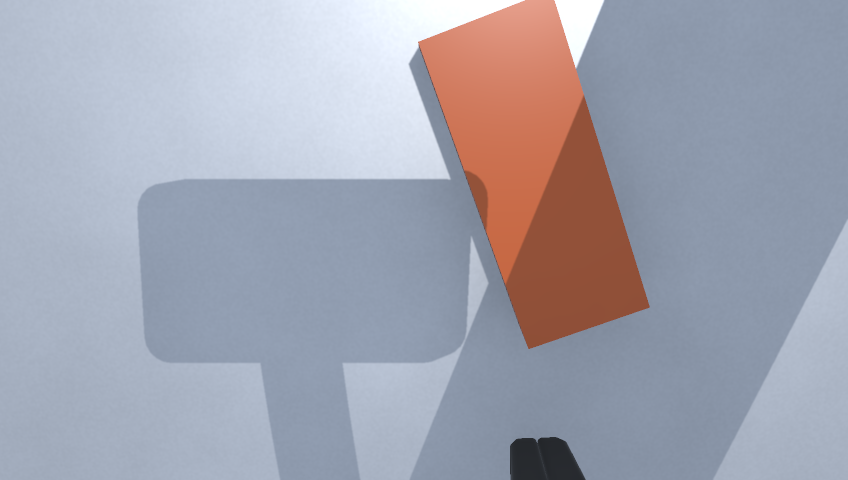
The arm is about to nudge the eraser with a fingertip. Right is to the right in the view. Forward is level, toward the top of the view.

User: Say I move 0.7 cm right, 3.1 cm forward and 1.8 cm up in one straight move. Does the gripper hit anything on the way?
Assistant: No.

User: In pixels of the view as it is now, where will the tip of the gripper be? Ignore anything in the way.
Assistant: (611, 331)

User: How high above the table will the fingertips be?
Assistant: 2.3 cm
